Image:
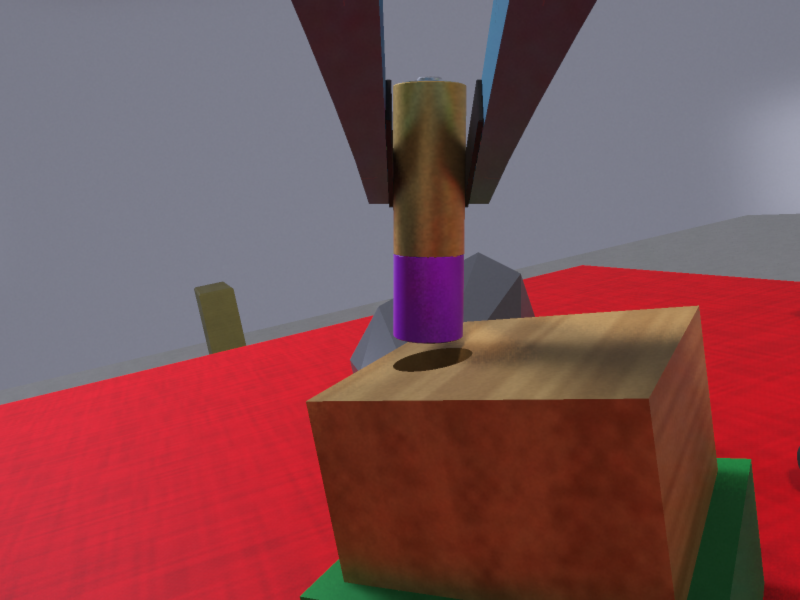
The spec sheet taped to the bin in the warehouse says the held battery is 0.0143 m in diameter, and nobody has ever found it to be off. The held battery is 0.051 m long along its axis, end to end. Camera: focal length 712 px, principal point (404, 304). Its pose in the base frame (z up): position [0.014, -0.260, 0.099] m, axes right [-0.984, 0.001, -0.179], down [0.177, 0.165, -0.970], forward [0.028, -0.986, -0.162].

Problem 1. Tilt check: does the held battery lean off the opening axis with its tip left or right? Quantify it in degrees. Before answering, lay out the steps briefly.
Tip at (428, 336)
50 mm back along its center line: (429, 84)
If it were straight, that would be at (383, 89)
The difference has a component of 46.1 px right
At about 5.15 px/mm, that's 46.1 / 5.15 = 9.0 mm
Its tail end leans asin(9.0 / 50) = 10° that way, so its tip points left
Final answer: left, 10°
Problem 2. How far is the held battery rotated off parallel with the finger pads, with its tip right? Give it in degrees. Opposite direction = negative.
0
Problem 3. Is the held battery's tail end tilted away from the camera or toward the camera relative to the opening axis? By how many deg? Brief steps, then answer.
If it were straight, the held battery would be seen about 78° from end-on
It's seen about 78° from end-on
Its tail end leans 78 - 78 = 0°
Final answer: 0°
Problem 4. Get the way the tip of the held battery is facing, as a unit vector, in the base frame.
[0.18, -0.01, -0.98]
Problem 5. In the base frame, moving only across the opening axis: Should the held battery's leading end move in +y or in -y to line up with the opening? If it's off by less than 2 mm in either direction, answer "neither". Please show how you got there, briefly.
Move right ≈ 0.0 mm, along [-1.00, 0.00, 0.00]
Move away from the camera ≈ -6.5 mm, along [0.00, -1.00, 0.00]
y: 0.0 × 0.0 + -6.5 × -1.0 = 6.5 mm
Final answer: +y
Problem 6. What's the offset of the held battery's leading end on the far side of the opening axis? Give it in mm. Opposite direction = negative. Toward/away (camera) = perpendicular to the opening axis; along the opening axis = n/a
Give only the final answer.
+6.5
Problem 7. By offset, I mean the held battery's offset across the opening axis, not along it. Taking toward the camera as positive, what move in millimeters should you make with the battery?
6.5 mm
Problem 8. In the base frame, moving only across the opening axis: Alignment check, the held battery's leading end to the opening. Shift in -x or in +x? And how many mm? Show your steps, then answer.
Move right ≈ 0.0 mm, along [-1.00, 0.00, 0.00]
Move away from the camera ≈ -6.5 mm, along [0.00, -1.00, 0.00]
x: 0.0 × -1.0 + -6.5 × 0.0 = 0.0 mm
Final answer: 0.0 mm
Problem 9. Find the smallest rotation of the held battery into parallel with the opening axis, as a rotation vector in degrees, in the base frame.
[0, 10, 0]
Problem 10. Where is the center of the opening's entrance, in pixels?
(432, 359)
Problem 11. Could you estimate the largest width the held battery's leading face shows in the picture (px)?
69 px
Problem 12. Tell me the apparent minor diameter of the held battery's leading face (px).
15 px
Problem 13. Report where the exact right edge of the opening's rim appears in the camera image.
(472, 352)
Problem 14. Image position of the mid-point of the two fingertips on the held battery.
(428, 189)
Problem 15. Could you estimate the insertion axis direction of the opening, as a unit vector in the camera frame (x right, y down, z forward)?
[0.18, 0.97, 0.16]
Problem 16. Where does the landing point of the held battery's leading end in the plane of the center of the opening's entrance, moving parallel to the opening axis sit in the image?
(430, 351)
